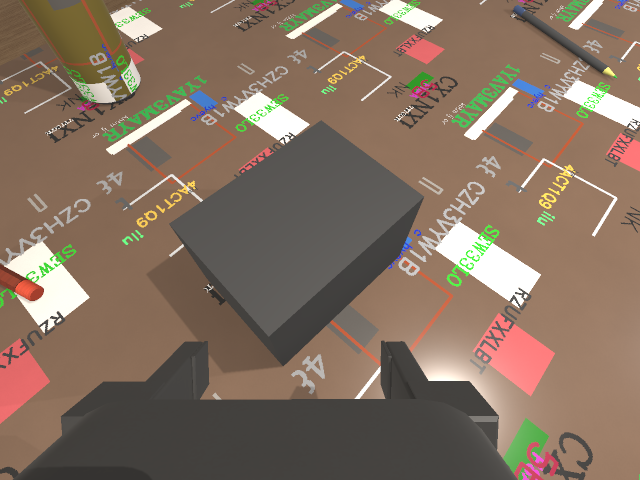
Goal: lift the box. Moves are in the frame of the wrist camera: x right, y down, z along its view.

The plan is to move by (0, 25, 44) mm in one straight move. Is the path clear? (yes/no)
yes

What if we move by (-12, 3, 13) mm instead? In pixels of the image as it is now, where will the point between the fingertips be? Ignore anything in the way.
(267, 360)

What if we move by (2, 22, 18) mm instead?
(302, 399)
